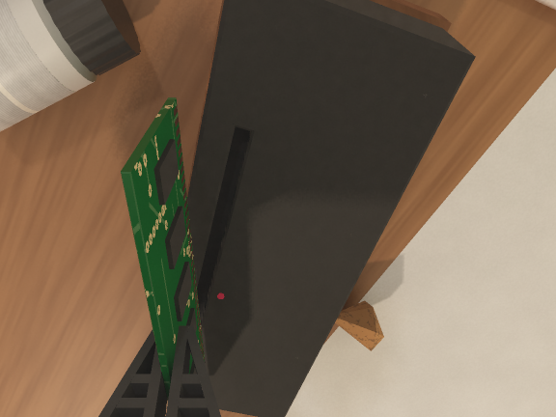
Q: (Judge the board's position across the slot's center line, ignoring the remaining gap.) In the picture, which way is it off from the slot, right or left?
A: left
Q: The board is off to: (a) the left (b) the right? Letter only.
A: a
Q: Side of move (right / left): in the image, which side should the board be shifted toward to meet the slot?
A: Right
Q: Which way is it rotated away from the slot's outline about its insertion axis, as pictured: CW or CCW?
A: CCW
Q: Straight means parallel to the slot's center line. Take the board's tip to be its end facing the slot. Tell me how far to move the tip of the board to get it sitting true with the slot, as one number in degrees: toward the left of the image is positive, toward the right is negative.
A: 2.2°
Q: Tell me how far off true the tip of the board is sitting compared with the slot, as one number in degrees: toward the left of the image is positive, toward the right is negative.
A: -2.2°
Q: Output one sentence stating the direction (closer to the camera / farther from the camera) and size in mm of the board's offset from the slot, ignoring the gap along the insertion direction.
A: The board is 6 mm closer to the camera.
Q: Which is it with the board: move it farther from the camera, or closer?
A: Move it farther from the camera, 6 mm.
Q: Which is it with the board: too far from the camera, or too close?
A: Too close to the camera, 6 mm.
